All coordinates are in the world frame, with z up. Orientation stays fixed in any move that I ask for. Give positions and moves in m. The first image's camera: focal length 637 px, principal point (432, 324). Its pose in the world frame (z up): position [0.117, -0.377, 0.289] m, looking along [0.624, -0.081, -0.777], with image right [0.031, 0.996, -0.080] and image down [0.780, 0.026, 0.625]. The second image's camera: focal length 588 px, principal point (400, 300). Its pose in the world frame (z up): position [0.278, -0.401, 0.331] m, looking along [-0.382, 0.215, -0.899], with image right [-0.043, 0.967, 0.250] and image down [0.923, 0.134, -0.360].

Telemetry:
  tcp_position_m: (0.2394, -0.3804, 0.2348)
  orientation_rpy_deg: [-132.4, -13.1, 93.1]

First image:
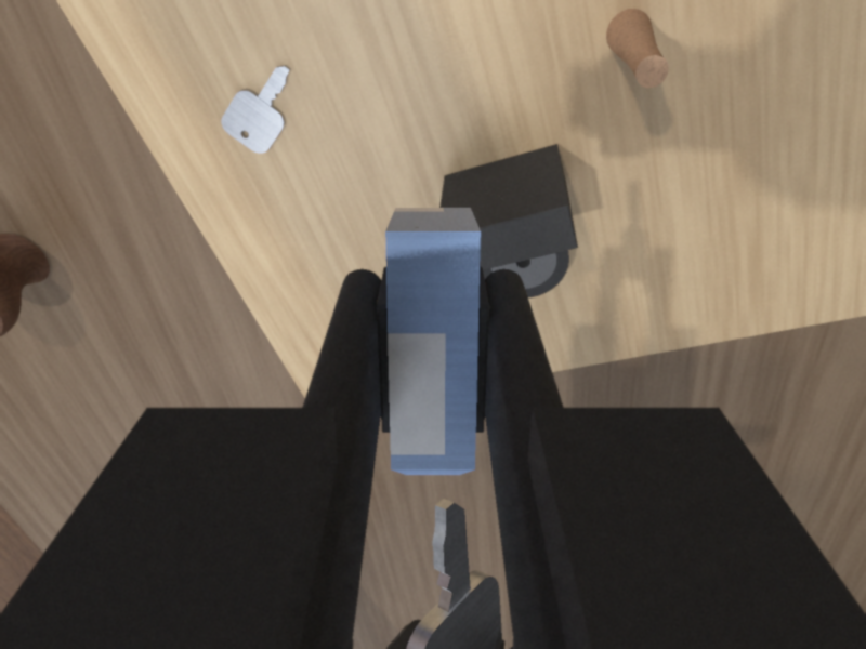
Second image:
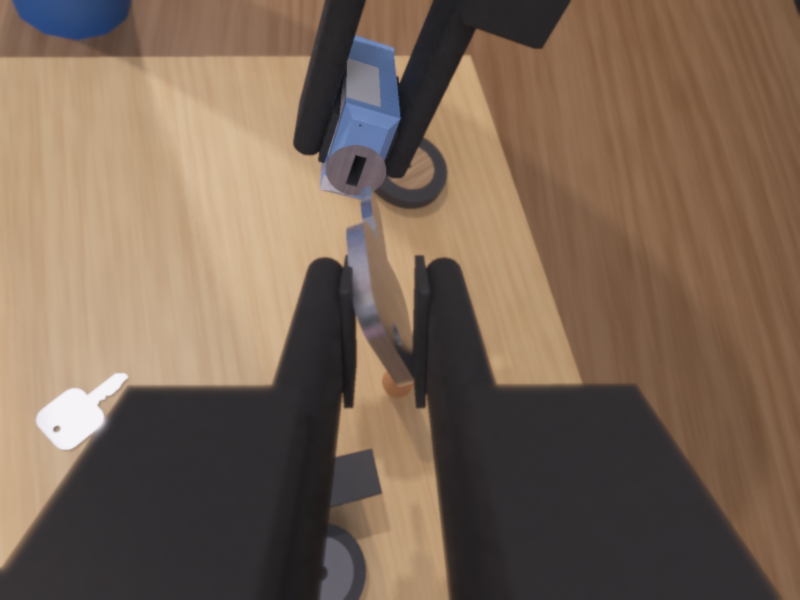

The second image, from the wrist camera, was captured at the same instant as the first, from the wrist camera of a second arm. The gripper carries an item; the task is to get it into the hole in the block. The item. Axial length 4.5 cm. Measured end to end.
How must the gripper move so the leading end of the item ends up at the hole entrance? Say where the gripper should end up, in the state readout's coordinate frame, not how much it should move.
(0.2300, -0.3823, 0.2279)
